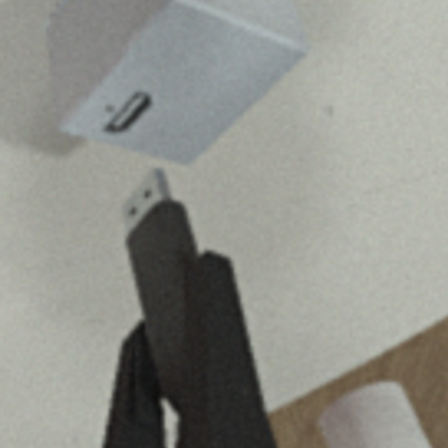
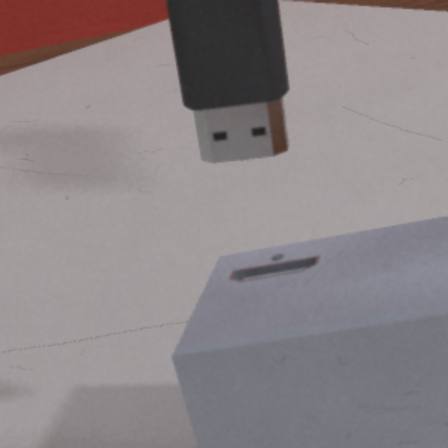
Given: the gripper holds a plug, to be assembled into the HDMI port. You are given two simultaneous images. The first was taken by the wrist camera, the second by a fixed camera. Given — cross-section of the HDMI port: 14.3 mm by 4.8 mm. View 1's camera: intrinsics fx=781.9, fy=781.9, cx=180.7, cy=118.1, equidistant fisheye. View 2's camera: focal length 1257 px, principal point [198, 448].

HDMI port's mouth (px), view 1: [129, 114]
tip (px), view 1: [145, 188]
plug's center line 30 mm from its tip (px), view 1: [177, 310]
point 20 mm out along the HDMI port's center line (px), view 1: [141, 187]
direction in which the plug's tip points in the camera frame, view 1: [-0.23, -0.72, 0.66]
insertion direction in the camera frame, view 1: [-0.17, -0.78, 0.61]
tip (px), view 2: [244, 156]
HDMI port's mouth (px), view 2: [273, 270]
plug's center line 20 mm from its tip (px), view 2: [226, 27]
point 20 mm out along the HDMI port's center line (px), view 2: [245, 155]
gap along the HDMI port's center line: 20.1 mm
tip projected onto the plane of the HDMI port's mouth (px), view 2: [273, 271]
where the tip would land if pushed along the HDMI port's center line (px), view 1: [132, 115]

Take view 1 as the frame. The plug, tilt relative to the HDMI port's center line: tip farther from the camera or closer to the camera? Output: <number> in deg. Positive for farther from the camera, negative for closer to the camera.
4

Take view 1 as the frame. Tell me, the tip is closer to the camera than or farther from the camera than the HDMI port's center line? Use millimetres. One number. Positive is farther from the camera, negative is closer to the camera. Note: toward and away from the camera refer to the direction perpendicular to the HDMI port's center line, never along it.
0.5

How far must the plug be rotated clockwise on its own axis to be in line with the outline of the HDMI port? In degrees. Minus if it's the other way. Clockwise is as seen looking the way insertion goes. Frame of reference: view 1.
3
